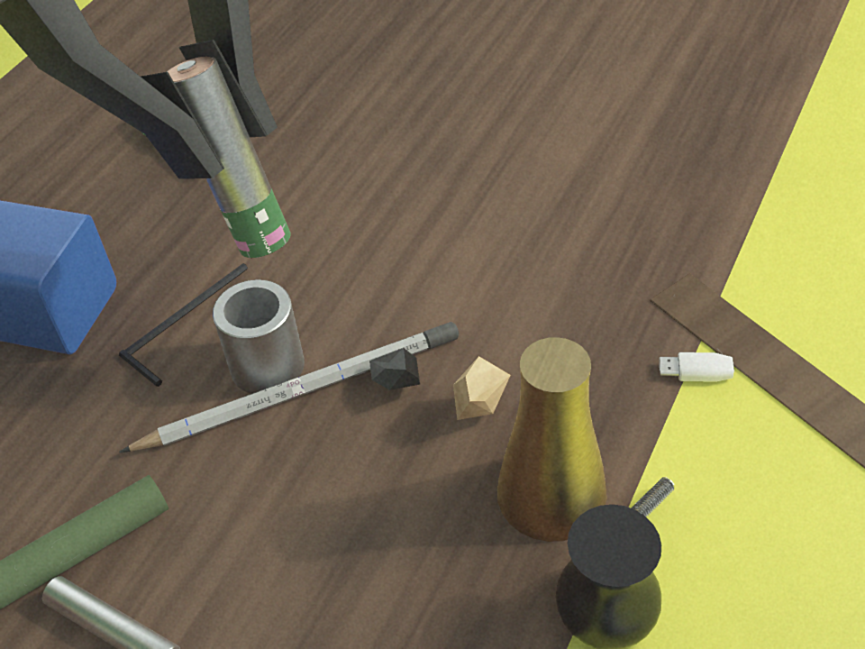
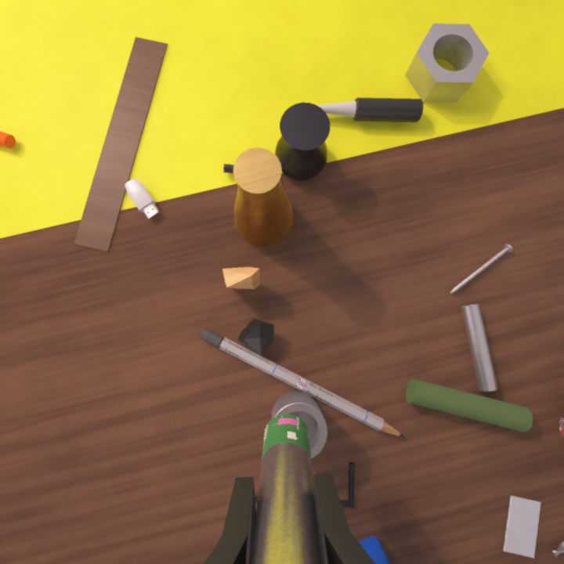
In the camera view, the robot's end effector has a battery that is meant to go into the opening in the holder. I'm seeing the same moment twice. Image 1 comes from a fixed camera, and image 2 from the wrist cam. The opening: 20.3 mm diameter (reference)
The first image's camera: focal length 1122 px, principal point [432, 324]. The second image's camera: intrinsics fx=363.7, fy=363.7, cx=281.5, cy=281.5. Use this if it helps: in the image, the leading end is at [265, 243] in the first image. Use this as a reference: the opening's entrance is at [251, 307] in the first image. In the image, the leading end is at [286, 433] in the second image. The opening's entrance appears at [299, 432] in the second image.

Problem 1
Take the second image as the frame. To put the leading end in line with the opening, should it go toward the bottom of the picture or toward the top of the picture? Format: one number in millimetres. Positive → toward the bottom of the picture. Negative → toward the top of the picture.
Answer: 8.3
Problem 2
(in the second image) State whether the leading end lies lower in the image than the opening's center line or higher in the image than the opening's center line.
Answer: Higher
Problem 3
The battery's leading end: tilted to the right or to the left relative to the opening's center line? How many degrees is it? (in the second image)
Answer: Right, 1°
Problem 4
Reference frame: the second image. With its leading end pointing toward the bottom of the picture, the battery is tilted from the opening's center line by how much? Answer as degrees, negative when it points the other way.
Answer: -19
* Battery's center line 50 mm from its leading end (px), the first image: [207, 112]
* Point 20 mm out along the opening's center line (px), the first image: [241, 268]
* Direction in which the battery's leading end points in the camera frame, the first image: [0.29, 0.79, 0.55]
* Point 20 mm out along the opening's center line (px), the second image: [301, 445]
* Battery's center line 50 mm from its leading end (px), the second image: [286, 544]
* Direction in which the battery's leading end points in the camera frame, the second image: [0.02, -0.21, 0.98]
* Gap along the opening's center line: 31.8 mm
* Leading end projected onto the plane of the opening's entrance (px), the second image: [285, 415]
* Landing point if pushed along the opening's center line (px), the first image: [281, 306]
